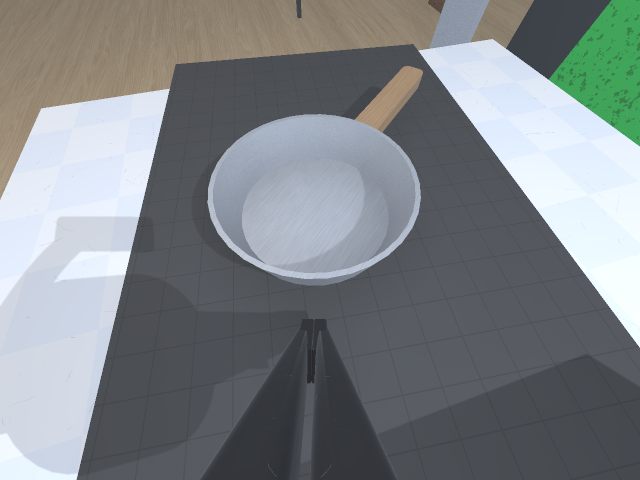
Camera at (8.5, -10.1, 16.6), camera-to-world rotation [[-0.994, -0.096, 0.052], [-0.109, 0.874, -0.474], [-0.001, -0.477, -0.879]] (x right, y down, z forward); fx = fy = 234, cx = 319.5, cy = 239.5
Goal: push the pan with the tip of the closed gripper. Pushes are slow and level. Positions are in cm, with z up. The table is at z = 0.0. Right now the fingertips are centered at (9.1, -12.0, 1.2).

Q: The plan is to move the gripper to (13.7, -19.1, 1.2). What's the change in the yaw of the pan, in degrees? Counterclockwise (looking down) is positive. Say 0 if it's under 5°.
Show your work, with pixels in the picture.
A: The push goes from (313, 332) to (265, 227).
In the picture, it goes mostly up.
The center of mass is at (320, 195).
The push's line passes left of the center of mass.
Pushing up, left of the center of mass, turns it clockwise.
Answer: -27

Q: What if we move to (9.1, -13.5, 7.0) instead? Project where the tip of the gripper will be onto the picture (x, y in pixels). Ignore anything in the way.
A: (315, 275)

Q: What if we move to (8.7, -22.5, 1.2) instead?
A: (333, 197)

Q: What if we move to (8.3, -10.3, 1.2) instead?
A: (324, 363)
